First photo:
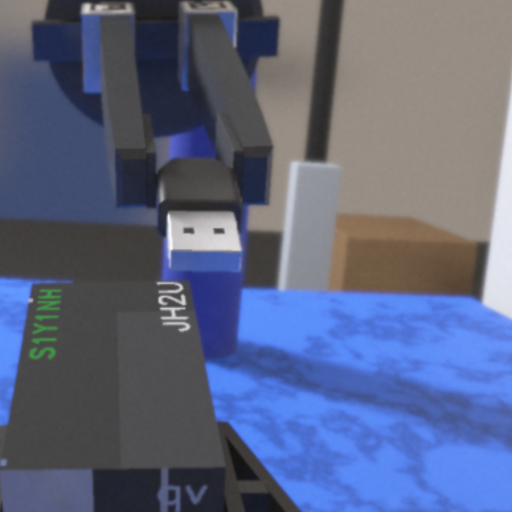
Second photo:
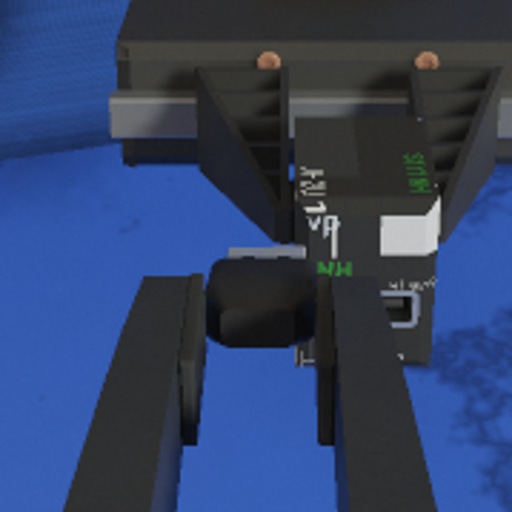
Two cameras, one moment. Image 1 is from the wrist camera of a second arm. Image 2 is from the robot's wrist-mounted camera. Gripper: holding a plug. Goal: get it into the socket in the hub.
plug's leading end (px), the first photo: [205, 261]
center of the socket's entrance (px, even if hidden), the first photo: [102, 378]
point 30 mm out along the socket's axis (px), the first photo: [102, 281]
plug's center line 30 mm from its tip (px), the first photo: [193, 170]
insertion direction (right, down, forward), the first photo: [0.00, 0.38, -0.93]
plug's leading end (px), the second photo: [267, 260]
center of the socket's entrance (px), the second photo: [375, 309]
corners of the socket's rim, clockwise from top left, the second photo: [338, 295], [412, 295], [411, 322], [337, 322]
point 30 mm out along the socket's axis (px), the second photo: [386, 403]
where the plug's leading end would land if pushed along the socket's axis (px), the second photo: [268, 229]
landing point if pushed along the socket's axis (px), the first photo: [215, 298]

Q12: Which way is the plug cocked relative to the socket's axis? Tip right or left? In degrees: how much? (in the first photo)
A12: left, 3 degrees

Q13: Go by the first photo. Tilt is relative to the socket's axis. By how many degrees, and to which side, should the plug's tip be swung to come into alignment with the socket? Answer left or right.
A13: 3 degrees, right

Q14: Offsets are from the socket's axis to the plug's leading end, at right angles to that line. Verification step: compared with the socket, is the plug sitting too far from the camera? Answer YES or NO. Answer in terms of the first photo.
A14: NO

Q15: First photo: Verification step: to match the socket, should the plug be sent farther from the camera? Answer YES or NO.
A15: YES

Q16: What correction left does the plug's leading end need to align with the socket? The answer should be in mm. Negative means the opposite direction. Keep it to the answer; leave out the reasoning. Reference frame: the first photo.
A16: +19.2

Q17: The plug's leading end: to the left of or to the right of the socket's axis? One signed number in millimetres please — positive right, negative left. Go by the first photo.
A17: +19.2

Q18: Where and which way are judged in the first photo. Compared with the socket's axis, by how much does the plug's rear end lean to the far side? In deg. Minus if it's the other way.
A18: -8

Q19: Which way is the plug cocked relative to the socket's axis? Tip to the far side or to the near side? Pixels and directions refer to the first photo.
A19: far side

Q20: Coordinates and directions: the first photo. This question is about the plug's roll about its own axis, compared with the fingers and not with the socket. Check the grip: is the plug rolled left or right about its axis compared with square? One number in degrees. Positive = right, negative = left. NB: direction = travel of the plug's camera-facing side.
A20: +1
